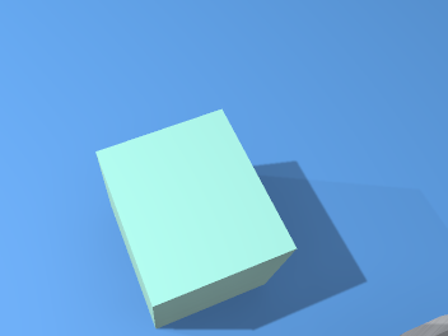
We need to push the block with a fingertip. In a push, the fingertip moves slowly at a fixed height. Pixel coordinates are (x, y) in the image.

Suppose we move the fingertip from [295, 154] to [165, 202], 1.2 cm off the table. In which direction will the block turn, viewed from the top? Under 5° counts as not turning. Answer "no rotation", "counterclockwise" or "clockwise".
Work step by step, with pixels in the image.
In the image, it goes mostly left.
The center of mass is at [187, 223]. Projected to the push's height, it's at [186, 235].
The push's line passes above the center of mass.
Pushing left, above the center of mass, turns it counterclockwise.
Answer: counterclockwise
